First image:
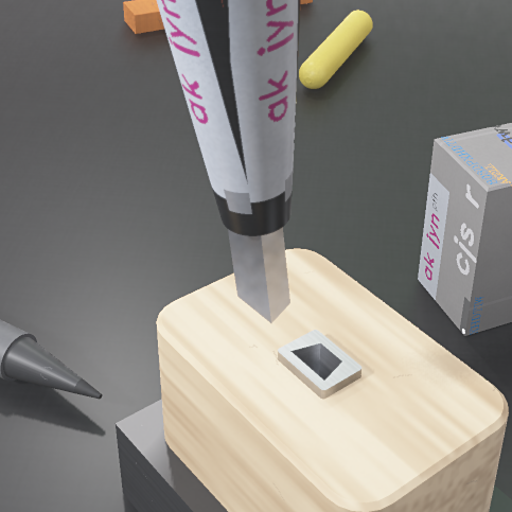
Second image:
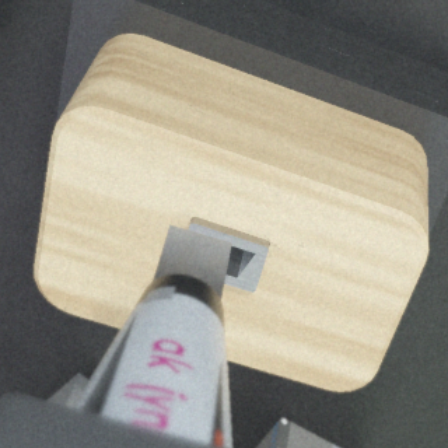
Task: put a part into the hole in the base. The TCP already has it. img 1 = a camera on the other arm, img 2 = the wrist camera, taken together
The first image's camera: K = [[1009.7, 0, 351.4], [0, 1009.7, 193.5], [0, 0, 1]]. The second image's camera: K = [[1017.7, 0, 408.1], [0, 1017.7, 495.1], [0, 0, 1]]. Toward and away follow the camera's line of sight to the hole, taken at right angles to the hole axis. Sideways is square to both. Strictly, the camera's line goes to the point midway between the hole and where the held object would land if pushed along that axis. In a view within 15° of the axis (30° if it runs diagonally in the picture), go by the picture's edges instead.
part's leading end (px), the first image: (267, 303)
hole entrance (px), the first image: (319, 358)
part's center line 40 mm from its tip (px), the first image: (239, 79)
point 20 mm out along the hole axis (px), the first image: (323, 271)
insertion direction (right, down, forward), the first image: [-0.06, 0.83, 0.56]
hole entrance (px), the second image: (223, 258)
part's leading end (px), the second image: (197, 248)
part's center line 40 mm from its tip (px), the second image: (157, 411)
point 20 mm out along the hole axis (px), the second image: (205, 328)
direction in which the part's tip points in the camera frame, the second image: [-0.05, -0.63, 0.78]
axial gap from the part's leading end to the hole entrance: 24 mm
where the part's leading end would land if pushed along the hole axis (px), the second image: (220, 170)
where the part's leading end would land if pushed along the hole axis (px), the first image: (265, 410)

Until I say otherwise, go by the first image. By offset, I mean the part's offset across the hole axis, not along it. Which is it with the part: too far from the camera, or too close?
Too close to the camera, 13 mm.

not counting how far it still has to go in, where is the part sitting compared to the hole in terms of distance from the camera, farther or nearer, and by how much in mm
nearer, 13 mm

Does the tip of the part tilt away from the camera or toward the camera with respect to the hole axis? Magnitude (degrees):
away, 3°

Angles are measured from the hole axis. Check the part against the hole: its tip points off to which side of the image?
Right

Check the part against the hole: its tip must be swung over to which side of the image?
Left

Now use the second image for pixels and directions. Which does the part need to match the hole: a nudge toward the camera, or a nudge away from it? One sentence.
It needs a nudge away from the camera.
